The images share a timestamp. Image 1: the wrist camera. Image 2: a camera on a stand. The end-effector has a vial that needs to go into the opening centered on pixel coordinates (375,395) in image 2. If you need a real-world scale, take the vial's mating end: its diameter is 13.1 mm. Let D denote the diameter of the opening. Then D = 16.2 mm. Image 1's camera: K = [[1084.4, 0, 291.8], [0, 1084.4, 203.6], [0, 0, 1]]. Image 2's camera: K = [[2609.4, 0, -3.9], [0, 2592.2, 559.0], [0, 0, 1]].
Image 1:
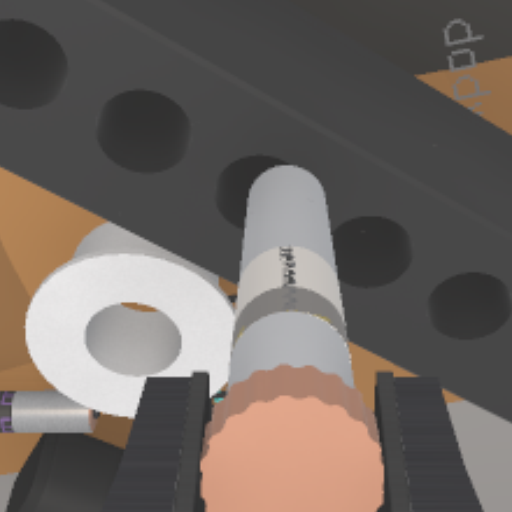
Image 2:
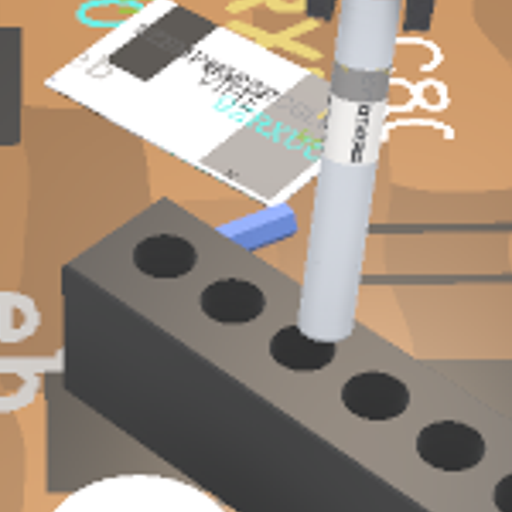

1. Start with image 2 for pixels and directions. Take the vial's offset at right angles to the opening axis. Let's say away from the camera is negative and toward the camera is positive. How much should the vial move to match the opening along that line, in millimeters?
+15.4 mm
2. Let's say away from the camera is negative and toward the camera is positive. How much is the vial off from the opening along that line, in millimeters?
-15.4 mm
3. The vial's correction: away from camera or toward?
Toward the camera.
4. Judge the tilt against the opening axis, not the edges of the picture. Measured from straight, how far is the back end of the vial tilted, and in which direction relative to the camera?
18°, away from the camera
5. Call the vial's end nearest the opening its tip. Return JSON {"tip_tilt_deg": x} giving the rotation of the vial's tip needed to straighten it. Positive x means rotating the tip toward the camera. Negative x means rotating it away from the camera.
{"tip_tilt_deg": -18}
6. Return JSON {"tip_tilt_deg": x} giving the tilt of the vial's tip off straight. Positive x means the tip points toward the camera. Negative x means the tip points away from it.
{"tip_tilt_deg": 18}
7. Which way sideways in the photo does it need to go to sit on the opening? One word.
right
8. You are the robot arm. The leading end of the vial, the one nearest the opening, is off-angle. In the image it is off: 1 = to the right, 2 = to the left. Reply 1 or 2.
2
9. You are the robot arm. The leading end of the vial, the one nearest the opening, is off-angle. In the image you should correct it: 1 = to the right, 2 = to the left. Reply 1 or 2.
1
